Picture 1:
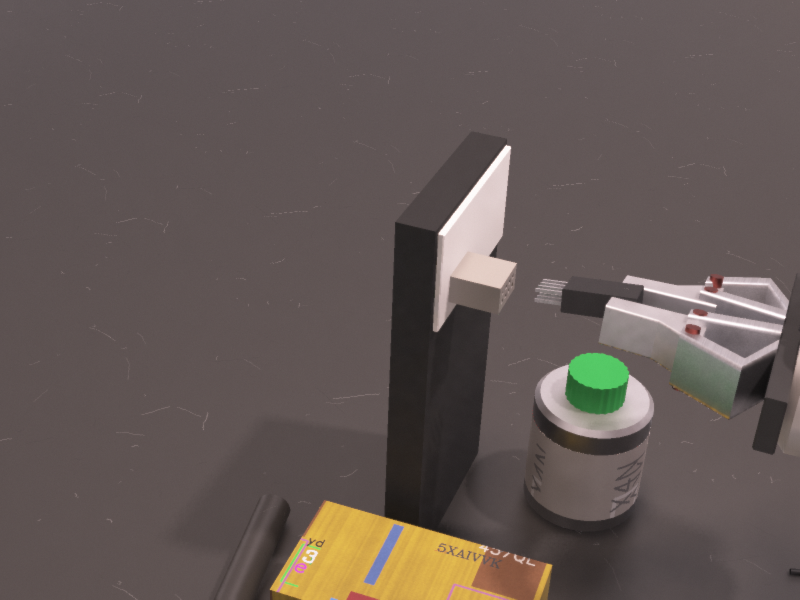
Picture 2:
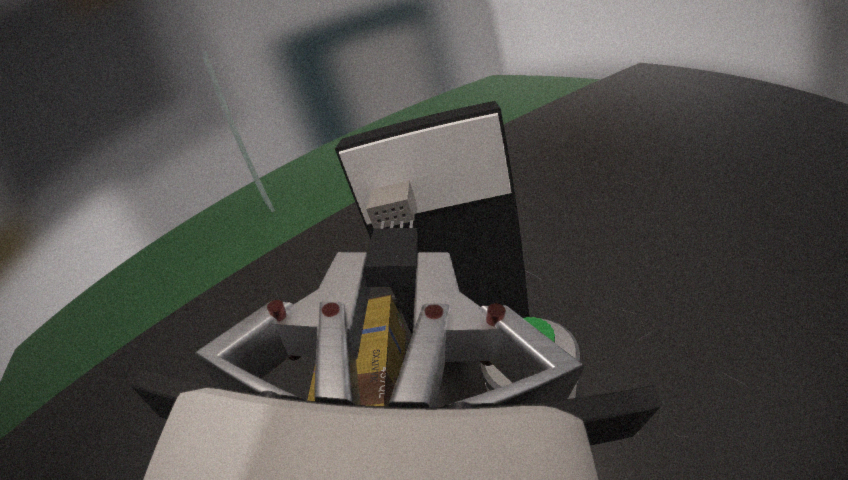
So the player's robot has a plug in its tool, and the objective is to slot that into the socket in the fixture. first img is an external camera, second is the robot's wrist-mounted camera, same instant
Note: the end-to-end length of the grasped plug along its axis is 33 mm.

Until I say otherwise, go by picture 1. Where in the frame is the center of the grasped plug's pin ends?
(538, 290)

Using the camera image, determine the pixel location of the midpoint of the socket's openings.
(507, 288)

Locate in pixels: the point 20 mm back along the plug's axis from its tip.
(599, 298)

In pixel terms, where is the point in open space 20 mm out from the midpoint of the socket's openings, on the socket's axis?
(566, 303)

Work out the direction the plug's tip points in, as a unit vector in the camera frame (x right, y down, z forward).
[-0.94, -0.14, 0.31]

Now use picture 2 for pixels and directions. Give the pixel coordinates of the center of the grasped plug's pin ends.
(397, 226)

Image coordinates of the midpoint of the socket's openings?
(390, 214)

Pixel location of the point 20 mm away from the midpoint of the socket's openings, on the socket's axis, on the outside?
(384, 243)

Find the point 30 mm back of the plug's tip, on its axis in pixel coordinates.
(391, 270)

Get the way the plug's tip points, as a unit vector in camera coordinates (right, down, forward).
[-0.02, -0.46, 0.89]

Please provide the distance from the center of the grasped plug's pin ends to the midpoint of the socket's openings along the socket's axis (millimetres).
9.6 mm

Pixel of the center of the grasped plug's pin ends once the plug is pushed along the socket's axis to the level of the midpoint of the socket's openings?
(399, 213)

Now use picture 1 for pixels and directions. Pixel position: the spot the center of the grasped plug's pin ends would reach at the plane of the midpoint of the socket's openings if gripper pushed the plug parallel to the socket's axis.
(511, 283)

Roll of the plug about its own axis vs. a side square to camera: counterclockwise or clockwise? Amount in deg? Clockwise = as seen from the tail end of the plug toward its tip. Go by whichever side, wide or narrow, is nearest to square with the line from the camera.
counterclockwise, 18.3°

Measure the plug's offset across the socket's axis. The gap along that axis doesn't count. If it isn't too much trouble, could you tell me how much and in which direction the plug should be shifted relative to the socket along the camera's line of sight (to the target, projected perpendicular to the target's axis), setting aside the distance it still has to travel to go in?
3.4 mm toward the camera

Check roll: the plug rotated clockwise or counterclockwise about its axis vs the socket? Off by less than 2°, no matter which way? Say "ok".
clockwise

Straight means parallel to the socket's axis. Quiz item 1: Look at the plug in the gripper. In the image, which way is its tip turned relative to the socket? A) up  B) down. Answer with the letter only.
B

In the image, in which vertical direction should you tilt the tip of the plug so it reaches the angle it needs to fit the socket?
Up

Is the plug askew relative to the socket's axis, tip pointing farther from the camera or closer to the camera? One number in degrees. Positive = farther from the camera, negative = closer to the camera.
+0.8

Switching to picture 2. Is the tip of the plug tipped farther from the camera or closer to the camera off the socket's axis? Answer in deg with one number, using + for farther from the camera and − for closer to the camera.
+6.0

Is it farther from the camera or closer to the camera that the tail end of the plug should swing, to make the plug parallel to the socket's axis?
farther

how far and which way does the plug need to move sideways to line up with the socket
3.6 mm left

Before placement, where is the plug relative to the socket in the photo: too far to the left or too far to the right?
It's too far to the right.
